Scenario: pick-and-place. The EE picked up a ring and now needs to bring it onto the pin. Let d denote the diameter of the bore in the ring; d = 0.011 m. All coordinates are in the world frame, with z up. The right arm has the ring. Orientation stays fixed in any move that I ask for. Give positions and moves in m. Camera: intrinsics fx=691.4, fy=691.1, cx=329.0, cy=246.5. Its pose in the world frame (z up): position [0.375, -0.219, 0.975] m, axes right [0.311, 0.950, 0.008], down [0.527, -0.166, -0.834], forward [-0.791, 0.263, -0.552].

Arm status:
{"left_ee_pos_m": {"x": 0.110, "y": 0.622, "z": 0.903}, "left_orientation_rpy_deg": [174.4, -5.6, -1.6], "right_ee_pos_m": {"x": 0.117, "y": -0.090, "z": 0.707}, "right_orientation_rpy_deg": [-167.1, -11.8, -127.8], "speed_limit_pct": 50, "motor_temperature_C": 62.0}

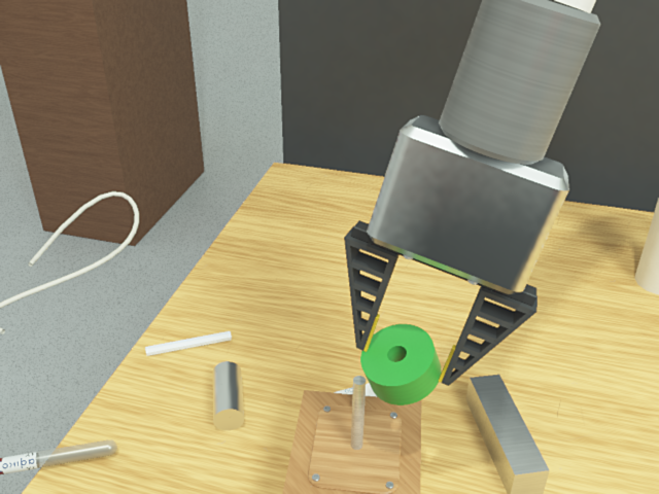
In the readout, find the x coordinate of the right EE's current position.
0.117 m
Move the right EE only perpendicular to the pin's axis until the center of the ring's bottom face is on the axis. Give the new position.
{"x": 0.107, "y": -0.114, "z": 0.707}
